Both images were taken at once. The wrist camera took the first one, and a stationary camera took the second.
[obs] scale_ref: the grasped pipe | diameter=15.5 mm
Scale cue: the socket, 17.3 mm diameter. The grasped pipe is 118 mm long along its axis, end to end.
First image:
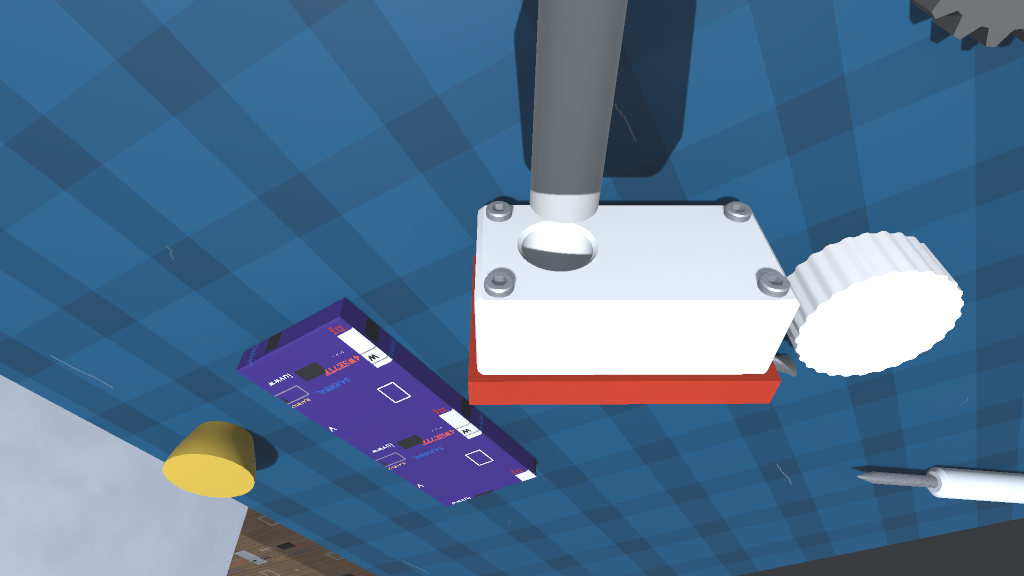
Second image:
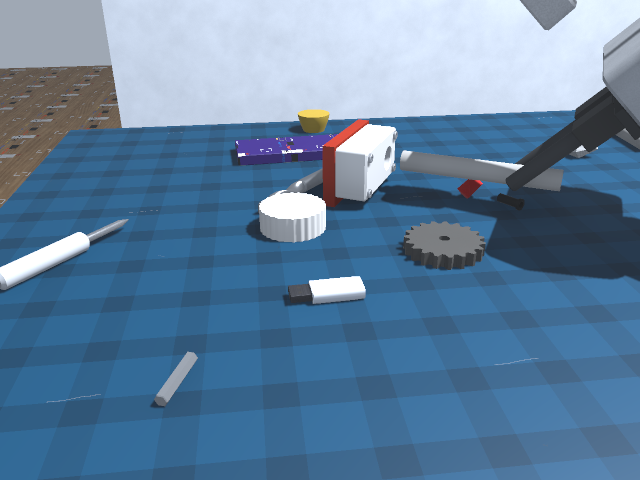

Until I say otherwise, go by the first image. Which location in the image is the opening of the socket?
(557, 244)
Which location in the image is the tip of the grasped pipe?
(564, 202)
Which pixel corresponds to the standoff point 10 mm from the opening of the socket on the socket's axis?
(560, 210)
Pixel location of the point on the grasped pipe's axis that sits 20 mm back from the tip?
(571, 120)
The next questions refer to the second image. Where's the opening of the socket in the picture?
(388, 158)
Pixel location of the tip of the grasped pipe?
(402, 160)
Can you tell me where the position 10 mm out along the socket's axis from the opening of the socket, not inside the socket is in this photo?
(400, 159)
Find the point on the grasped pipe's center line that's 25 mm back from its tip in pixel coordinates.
(433, 164)
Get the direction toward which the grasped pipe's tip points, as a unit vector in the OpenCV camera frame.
[-0.92, -0.17, 0.36]
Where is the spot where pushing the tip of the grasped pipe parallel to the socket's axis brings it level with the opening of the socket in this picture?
(387, 158)
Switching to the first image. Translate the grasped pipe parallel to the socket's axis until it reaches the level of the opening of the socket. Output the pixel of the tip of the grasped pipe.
(560, 244)
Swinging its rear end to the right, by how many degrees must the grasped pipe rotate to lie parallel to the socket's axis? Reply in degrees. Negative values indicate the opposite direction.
0
